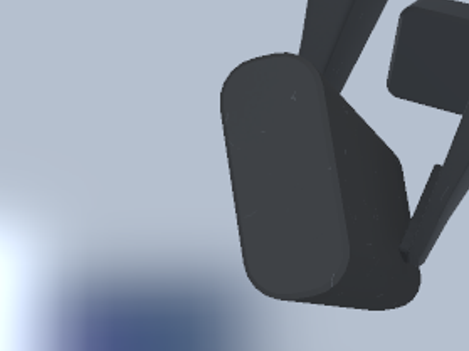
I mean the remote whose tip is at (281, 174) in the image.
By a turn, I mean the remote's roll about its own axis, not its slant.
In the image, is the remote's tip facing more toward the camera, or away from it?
toward
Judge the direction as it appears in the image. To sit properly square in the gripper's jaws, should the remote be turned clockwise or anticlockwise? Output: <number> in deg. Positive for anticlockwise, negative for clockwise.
-30
